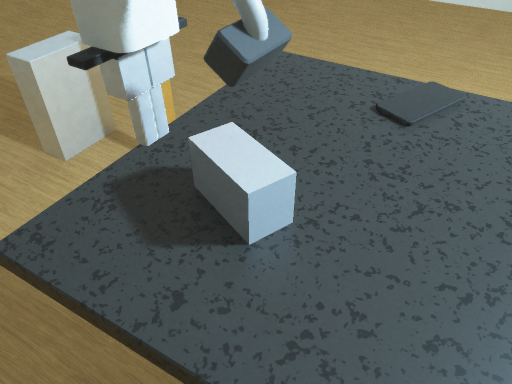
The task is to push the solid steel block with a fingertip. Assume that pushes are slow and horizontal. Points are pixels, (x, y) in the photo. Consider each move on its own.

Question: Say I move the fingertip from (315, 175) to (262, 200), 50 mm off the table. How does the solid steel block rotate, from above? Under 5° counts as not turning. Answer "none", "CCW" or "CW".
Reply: CW

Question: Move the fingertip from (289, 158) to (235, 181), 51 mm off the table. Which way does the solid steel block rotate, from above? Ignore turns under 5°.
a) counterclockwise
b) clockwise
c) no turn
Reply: b

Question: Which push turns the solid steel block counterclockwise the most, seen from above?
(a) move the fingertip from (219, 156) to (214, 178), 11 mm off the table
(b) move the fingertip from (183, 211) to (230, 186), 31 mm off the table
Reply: (a)

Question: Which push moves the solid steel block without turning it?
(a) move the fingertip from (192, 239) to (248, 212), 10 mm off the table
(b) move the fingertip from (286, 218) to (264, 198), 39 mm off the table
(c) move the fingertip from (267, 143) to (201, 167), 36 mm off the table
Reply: (b)
